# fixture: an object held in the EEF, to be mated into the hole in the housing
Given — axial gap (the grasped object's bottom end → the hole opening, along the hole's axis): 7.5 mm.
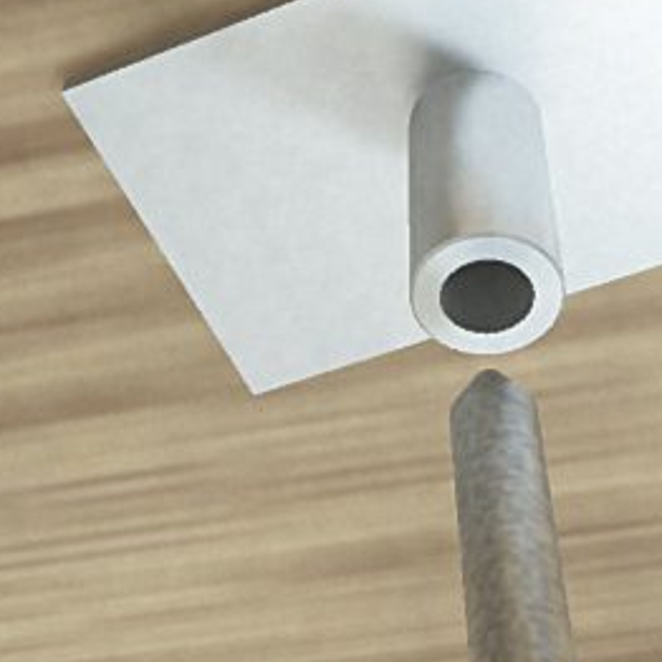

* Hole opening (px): (487, 297)
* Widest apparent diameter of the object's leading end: 32 px
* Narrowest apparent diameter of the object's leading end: 24 px
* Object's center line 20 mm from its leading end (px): (507, 532)
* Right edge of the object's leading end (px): (505, 379)
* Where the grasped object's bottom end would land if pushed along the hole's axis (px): (486, 331)

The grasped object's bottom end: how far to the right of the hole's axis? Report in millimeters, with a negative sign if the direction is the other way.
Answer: -0.4

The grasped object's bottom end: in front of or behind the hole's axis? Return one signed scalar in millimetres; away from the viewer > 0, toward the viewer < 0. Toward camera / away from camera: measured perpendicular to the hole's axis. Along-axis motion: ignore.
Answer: 4.4

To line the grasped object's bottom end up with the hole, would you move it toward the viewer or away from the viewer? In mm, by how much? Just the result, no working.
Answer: 4.4 mm toward

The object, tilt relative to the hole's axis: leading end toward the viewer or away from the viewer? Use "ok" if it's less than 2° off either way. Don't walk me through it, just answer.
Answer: ok
